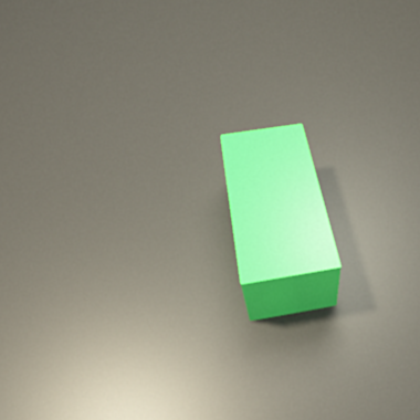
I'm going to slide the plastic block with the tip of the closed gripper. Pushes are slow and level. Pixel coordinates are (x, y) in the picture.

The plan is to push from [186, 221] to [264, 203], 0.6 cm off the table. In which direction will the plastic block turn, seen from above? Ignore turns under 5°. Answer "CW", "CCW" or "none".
CW
